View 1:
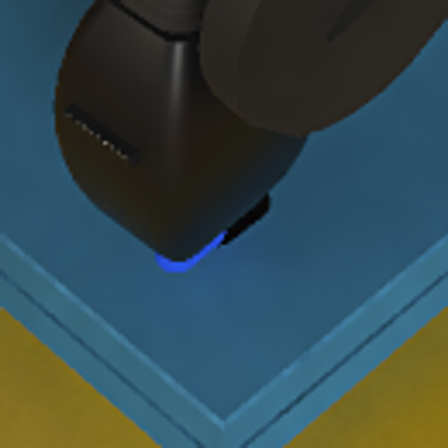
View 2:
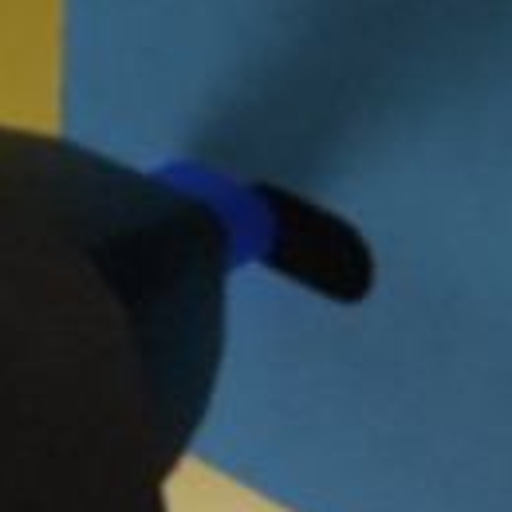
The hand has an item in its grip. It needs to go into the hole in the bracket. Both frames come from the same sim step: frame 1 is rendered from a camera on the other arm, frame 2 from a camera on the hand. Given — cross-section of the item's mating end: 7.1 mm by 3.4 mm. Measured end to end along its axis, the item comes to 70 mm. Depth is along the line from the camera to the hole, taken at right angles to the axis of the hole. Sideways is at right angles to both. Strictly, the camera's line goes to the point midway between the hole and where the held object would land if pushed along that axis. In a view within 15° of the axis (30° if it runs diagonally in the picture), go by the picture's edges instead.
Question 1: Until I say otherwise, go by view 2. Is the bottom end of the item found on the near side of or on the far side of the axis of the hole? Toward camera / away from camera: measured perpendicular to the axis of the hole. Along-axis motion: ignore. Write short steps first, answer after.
View 2: tip at x=218, y=206, hole at x=303, y=242
View 1: tip at x=190, y=245, hole at x=230, y=213
Let g be the gap along the axis, d the offset away from view 2's camera, and s the offset downward in view 2
s ≈ -3.2 mm
In view 2 it looks 2.6 mm out along the axis: 0.73 g + 0.69 d + 0.01 s = 2.6
In view 1 it looks -2.7 mm out along the axis: 0.63 g - 0.78 d - 0.02 s = -2.7
Solving: g = 0.1 mm, d = 3.7 mm
So: Far side
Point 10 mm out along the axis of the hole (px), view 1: x=231, y=136
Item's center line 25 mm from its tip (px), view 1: x=189, y=39
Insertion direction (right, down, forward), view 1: [0.00, 0.67, 0.74]
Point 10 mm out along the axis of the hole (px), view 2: x=150, y=324
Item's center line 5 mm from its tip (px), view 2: x=143, y=244
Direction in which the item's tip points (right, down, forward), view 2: [0.70, -0.31, 0.64]
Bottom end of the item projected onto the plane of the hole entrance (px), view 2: x=220, y=205
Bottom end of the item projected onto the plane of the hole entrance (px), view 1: x=190, y=246

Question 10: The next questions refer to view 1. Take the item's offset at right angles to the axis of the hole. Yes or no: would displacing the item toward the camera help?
No

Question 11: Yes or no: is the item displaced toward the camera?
Yes
